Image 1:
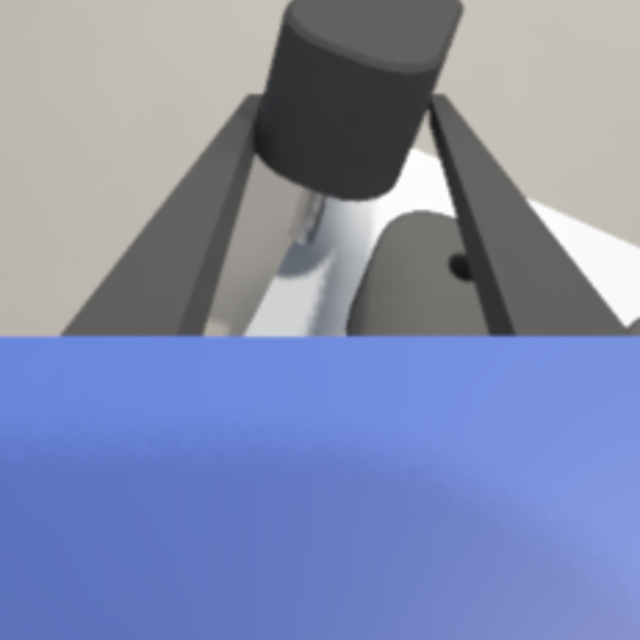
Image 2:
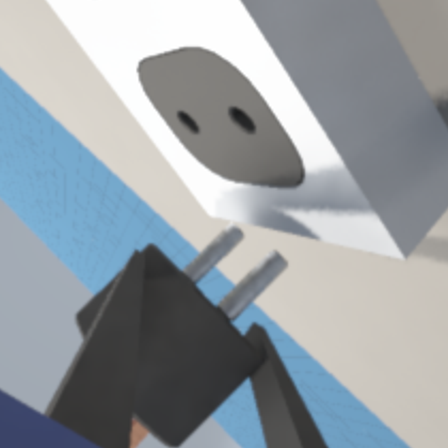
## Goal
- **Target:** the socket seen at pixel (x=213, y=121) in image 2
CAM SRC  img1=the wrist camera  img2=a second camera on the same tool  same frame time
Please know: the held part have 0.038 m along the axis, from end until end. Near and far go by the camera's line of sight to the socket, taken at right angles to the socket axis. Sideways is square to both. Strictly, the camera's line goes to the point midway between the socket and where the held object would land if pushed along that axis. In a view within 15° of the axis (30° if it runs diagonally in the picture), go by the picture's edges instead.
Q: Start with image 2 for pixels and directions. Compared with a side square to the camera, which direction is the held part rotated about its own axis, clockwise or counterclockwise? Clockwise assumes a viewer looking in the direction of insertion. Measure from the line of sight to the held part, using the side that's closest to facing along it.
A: Clockwise
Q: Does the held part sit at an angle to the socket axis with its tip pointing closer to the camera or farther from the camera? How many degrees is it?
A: Closer, 12°
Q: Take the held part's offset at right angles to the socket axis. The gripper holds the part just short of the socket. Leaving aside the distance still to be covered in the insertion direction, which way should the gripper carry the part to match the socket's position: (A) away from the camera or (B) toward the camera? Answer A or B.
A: B
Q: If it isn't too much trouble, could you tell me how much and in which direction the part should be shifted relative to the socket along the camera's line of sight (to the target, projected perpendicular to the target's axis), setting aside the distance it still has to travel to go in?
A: 16 mm toward the camera
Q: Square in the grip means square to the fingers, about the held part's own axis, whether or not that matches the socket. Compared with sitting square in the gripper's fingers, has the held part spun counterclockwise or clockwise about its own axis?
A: Clockwise
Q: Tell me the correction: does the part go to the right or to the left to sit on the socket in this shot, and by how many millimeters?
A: To the left, 22 millimeters
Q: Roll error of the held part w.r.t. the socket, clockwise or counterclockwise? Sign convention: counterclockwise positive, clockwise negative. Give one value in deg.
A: 0
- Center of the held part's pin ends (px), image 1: (319, 204)
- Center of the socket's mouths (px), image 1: (452, 310)
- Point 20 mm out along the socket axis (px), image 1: (498, 237)
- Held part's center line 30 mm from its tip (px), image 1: (367, 51)
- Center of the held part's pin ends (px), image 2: (258, 242)
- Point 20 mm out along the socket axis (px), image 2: (136, 194)
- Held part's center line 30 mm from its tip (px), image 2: (150, 347)
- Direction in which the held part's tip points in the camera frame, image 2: [0.72, -0.68, 0.09]
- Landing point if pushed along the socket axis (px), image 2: (274, 225)
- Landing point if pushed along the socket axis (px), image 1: (312, 222)
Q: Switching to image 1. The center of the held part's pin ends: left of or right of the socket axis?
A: Left
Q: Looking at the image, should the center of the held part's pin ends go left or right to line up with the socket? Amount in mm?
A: Right, 27 mm
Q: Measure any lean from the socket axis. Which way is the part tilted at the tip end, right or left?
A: Right
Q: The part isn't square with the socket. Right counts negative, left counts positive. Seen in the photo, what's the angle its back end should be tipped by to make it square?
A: -5°
